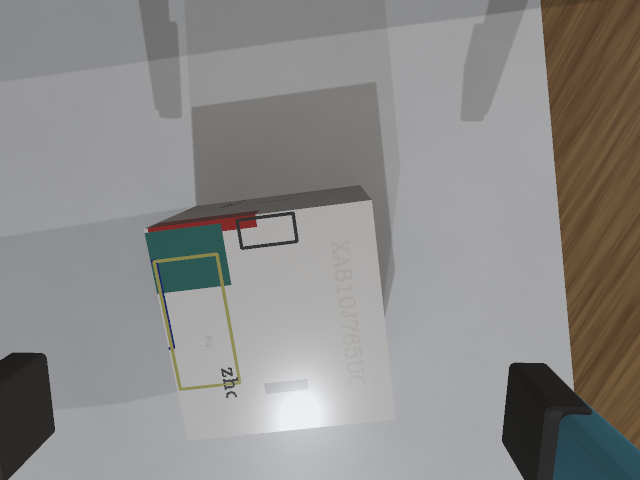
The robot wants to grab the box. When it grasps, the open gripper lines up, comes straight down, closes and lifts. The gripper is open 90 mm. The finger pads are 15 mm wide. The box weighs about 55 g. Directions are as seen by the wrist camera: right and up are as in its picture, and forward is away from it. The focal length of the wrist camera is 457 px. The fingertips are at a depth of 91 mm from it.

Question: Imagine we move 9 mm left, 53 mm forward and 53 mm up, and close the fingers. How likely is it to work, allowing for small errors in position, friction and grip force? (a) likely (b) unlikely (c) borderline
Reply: b

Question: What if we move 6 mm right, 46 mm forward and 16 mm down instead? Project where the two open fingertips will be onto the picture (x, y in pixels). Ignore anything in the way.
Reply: (163, 395) and (462, 401)

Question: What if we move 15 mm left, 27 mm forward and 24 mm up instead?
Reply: (56, 266) and (405, 272)
